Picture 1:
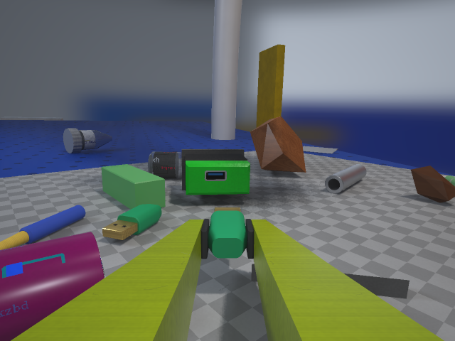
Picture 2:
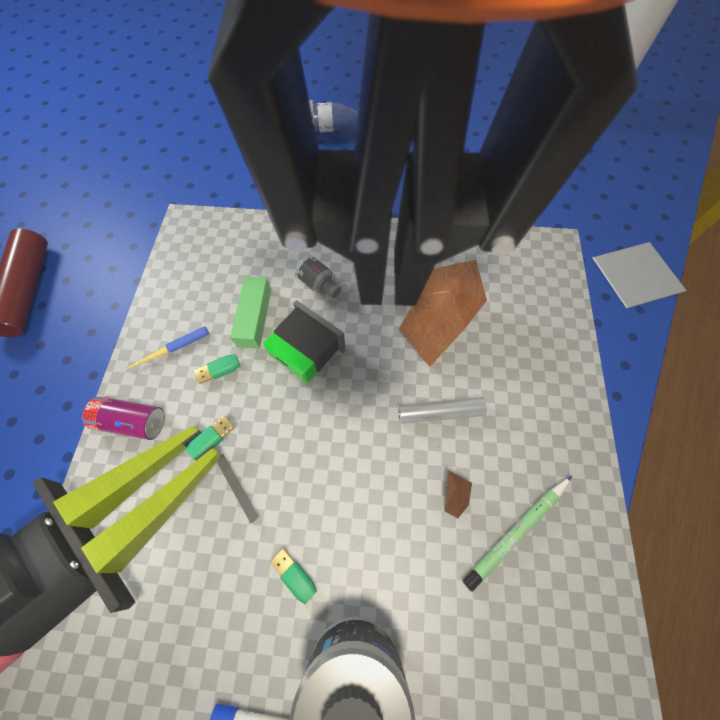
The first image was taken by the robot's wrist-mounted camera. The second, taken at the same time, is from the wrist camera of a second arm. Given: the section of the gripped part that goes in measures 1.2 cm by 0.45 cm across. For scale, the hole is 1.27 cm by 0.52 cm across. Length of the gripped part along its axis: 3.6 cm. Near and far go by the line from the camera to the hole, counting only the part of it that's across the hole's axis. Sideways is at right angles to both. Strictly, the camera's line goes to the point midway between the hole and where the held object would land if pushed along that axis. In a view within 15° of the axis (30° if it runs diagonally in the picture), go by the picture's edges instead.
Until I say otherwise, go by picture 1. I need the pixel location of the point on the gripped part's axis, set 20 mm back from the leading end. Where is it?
(227, 229)
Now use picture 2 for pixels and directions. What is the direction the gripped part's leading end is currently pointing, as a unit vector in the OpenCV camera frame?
[0.71, -0.65, 0.27]
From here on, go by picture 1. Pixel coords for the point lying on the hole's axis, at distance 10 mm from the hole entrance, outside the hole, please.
(217, 179)
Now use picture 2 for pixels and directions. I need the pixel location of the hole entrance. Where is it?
(282, 361)
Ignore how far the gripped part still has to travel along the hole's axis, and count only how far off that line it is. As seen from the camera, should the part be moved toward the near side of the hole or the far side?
near
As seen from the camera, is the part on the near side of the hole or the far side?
far
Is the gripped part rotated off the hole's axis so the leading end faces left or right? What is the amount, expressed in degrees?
7° right
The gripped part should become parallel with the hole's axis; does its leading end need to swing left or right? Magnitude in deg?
7° left
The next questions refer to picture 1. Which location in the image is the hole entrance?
(215, 175)
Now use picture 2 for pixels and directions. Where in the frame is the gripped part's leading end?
(230, 421)
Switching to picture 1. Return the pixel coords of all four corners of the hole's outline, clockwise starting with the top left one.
(206, 172), (225, 171), (225, 179), (206, 179)
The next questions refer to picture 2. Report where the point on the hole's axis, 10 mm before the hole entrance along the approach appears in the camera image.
(273, 371)
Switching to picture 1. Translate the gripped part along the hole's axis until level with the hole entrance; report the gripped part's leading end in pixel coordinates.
(215, 180)
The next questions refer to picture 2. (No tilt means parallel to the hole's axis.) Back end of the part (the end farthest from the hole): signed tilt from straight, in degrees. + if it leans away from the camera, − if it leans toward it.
3°
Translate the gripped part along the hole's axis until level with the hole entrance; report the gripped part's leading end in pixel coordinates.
(282, 363)
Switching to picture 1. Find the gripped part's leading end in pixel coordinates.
(227, 211)
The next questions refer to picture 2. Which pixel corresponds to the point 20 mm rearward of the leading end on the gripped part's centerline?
(208, 439)
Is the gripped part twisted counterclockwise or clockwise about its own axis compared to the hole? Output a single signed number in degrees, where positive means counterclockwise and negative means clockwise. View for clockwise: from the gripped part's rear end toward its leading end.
1
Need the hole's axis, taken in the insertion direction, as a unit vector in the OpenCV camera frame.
[0.61, -0.73, 0.31]
